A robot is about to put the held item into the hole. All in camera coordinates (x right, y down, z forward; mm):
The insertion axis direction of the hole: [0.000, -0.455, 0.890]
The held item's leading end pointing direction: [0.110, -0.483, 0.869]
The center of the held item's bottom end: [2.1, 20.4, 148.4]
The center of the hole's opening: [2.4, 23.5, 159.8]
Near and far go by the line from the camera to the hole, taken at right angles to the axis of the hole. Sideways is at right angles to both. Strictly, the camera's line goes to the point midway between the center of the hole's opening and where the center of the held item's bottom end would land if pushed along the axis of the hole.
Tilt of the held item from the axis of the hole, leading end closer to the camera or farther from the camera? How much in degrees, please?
closer, 1.8°
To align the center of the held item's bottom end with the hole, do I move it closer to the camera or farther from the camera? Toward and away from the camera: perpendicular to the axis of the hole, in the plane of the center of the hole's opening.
farther
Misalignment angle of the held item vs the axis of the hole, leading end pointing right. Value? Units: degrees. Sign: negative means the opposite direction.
6.4
